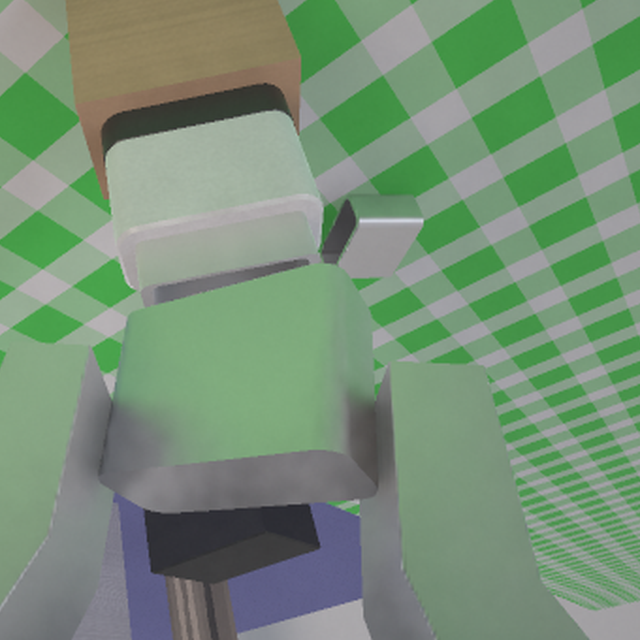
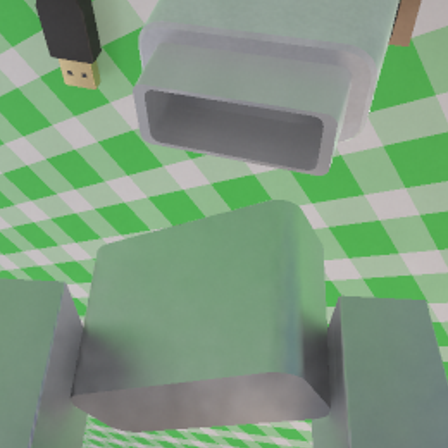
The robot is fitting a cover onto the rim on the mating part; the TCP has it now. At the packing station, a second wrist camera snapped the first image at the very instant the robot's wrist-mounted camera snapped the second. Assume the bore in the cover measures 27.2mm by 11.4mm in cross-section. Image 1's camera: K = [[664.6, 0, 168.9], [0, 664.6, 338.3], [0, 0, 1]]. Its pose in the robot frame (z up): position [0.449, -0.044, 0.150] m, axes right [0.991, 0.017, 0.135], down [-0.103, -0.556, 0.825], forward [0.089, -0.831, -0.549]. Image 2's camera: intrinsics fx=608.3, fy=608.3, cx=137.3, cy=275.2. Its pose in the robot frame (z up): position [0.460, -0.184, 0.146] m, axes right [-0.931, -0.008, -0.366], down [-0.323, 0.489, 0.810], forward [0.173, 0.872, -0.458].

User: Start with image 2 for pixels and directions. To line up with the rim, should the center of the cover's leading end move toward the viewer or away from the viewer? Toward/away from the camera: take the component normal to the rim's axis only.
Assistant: Toward
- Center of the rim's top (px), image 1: [231, 292]

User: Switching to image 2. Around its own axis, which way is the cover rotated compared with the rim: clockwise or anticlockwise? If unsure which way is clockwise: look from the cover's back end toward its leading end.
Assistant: Anticlockwise
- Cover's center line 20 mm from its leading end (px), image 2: [194, 388]
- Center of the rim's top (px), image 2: [230, 130]
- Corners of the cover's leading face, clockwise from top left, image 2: [88, 247], [292, 192], [329, 254], [140, 294]
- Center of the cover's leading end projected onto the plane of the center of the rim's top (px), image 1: [226, 245]

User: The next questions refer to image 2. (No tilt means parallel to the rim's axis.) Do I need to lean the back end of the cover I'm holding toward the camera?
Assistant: No.

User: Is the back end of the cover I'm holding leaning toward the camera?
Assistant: Yes.

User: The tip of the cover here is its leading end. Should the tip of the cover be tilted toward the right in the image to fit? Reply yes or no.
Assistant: yes

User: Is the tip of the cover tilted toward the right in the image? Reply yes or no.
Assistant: no
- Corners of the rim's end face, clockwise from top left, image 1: [138, 287], [321, 251], [317, 296], [150, 328]
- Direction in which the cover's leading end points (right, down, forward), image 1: [0.12, -0.85, 0.52]
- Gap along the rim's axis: 12.2 mm
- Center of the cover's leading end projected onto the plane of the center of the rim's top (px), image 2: [231, 184]
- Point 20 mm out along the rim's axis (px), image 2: [179, 250]

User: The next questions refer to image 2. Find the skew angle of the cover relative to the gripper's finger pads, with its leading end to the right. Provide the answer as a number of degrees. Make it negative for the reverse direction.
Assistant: 0
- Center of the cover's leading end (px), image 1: [243, 317]
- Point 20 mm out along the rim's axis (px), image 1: [259, 409]

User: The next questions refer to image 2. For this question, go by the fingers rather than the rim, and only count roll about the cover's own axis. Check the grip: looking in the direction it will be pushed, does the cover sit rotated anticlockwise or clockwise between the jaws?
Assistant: It sits rotated anticlockwise between the jaws.

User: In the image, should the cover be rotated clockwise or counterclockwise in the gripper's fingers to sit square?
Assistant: clockwise
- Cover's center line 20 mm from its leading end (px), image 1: [232, 465]
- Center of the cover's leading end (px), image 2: [205, 250]

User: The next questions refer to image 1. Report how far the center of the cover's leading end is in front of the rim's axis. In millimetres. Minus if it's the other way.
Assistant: 10.8

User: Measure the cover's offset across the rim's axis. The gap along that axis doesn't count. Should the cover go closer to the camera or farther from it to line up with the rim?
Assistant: Farther
